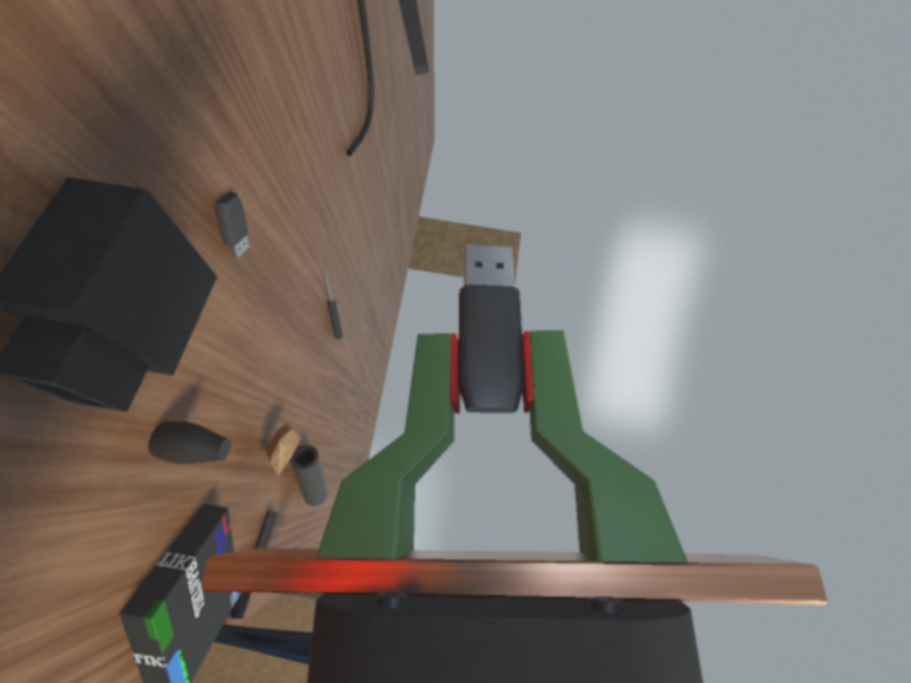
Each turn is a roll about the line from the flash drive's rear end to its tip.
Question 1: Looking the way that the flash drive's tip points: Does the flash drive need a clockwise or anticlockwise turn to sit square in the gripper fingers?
Anticlockwise
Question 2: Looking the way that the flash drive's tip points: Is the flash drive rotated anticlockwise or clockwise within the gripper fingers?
Clockwise
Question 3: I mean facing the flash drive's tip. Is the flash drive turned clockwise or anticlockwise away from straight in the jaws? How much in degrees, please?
10 degrees anticlockwise
